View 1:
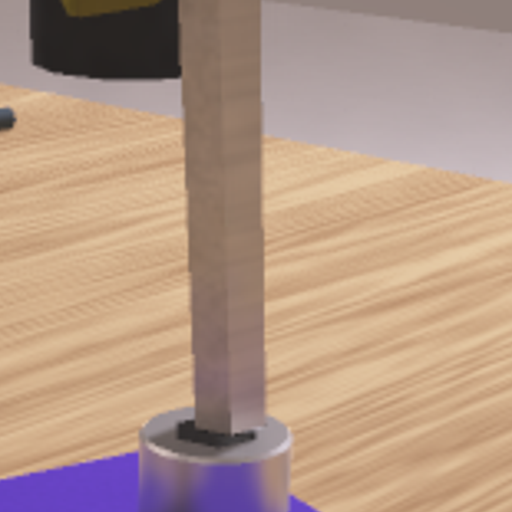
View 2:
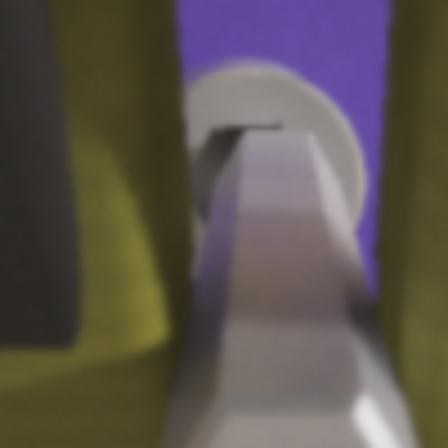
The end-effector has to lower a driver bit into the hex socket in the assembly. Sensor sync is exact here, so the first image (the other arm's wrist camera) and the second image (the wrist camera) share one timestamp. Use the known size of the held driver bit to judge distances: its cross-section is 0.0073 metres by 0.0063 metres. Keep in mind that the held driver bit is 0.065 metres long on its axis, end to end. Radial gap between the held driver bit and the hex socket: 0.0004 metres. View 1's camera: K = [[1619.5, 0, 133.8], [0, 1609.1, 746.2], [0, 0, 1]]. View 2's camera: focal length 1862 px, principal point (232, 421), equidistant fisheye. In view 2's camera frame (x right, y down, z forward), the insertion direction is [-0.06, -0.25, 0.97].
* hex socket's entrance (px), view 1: (215, 431)
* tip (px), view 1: (230, 423)
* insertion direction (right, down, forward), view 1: [-0.01, 0.85, 0.53]
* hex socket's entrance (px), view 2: (249, 184)
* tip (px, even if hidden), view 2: (277, 182)
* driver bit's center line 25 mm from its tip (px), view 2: (280, 252)
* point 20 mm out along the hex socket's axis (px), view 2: (277, 237)
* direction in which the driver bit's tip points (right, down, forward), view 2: [0.02, -0.26, 0.97]
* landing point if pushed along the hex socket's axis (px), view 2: (276, 181)
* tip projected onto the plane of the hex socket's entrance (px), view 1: (230, 427)
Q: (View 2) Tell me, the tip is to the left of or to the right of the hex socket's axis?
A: right
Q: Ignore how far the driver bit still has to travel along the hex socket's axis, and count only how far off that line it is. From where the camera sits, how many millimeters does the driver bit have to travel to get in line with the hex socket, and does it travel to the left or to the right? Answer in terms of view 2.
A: 1.6 mm, to the left
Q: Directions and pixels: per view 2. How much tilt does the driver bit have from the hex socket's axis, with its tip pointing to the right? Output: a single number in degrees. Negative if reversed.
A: +4
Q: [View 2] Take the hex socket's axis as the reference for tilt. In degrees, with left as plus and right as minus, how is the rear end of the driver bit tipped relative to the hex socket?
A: +4°
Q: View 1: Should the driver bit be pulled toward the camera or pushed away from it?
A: pulled
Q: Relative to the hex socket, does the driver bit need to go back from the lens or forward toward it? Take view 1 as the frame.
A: Forward toward the lens, 1.0 mm.
